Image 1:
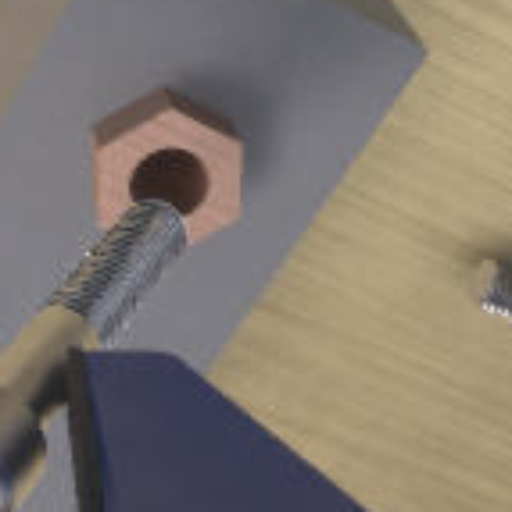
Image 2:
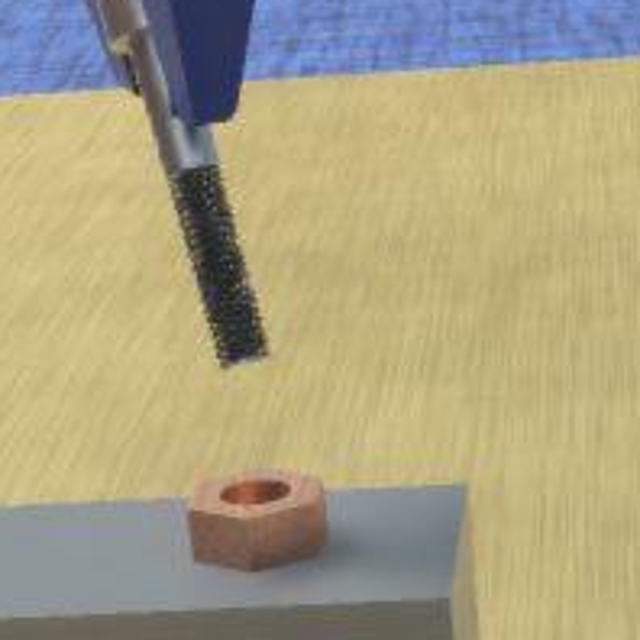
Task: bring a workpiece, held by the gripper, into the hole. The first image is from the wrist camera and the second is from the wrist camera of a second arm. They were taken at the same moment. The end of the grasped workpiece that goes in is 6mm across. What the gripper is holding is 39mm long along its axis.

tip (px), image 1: [156, 228]
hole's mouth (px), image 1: [169, 184]
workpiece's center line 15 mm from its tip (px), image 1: [89, 310]
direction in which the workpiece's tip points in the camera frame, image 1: [0.42, -0.46, 0.78]
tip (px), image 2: [247, 366]
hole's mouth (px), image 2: [255, 492]
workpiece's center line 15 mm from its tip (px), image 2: [206, 221]
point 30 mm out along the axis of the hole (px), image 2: [220, 197]
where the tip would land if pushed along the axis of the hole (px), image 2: [260, 481]
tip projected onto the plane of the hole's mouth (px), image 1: [141, 169]
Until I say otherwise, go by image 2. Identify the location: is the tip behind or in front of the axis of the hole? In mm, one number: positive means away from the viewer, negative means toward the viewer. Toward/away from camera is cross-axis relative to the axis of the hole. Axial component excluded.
+3.0
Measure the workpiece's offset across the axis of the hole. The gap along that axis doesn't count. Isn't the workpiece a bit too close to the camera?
No
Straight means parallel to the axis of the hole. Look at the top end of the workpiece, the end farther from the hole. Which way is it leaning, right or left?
Left
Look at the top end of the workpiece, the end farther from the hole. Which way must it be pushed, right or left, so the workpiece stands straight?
Right
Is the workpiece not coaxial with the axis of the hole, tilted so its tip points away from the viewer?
no
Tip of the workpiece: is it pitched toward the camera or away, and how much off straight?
Toward, 25°
